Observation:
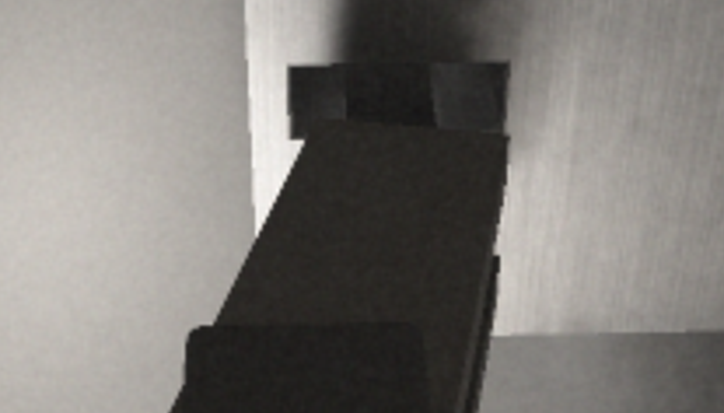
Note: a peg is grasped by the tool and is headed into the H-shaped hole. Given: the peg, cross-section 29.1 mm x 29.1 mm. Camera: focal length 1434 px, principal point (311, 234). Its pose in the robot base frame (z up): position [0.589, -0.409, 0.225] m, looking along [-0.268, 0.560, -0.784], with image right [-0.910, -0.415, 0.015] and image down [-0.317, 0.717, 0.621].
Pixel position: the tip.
(408, 212)
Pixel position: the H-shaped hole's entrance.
(396, 154)
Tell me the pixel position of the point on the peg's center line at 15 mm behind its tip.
(393, 259)
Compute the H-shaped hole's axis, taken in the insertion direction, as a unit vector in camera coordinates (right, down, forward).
[-0.01, -0.62, 0.78]
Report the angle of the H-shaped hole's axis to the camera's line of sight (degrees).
35
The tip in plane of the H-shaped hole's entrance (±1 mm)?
no
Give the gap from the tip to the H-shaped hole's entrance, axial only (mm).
13
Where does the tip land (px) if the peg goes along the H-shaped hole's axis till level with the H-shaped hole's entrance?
(403, 164)
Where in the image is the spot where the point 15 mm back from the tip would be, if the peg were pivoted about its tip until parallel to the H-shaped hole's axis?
(415, 275)
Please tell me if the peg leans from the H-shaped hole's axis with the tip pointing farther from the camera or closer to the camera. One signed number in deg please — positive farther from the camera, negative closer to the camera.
12
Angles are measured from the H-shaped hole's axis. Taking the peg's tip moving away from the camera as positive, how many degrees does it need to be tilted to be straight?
-12°
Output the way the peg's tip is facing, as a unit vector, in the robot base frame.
[-0.27, 0.07, -0.96]
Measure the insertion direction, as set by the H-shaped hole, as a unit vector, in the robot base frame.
[0.00, 0.00, -1.00]
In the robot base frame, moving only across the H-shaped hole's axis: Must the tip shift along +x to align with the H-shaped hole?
yes
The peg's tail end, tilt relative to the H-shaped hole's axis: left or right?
left
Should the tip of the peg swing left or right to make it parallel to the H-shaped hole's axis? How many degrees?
11° left
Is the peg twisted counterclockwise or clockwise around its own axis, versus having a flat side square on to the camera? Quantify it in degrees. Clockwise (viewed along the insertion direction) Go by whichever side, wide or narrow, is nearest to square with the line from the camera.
13° counterclockwise
